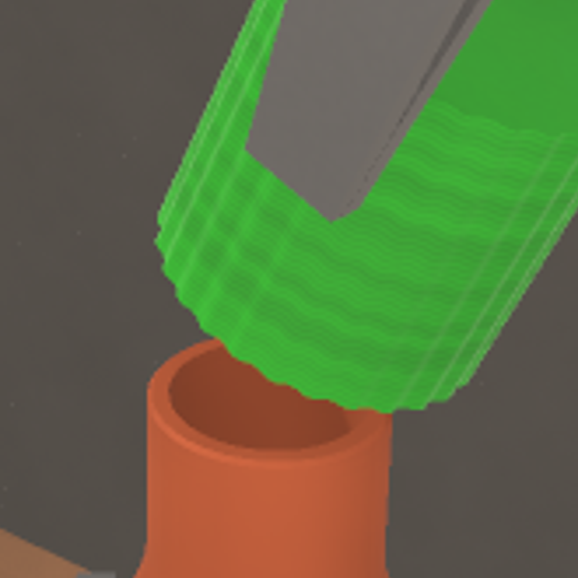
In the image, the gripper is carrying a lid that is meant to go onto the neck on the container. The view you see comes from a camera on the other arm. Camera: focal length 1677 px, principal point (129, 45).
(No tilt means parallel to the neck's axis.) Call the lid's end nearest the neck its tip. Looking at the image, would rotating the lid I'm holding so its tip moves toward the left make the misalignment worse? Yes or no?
Yes
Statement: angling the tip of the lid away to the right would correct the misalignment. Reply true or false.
true
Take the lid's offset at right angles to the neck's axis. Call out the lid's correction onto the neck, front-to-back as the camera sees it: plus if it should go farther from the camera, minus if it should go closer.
-2.0 mm
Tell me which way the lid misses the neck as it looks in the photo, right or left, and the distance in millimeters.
Right, 3.6 millimeters
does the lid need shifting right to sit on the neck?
no
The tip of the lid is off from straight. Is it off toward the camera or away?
away
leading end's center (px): (320, 278)
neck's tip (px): (269, 393)
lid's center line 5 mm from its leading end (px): (345, 231)
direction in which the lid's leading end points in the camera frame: [-0.32, 0.78, 0.53]
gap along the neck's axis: 9.2 mm
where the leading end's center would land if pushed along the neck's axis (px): (315, 382)
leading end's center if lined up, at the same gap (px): (272, 288)
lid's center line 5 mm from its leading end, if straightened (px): (322, 220)
